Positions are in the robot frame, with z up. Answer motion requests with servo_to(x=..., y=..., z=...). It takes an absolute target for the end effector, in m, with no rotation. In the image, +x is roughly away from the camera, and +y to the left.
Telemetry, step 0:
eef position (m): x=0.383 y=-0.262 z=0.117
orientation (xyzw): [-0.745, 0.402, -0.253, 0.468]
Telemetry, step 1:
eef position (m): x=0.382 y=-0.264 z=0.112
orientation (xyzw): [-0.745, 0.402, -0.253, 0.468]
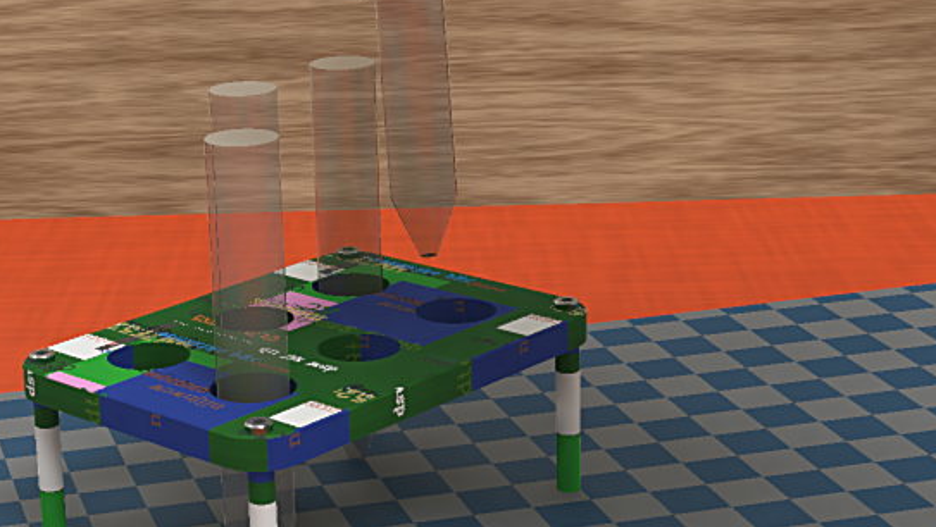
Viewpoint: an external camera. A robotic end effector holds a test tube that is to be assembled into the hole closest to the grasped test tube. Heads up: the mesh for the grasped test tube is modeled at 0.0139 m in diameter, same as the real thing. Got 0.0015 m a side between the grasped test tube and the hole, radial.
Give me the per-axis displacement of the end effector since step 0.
x=-0.001 y=-0.002 z=-0.005
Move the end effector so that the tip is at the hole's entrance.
servo_to(x=0.379, y=-0.269, z=0.101)
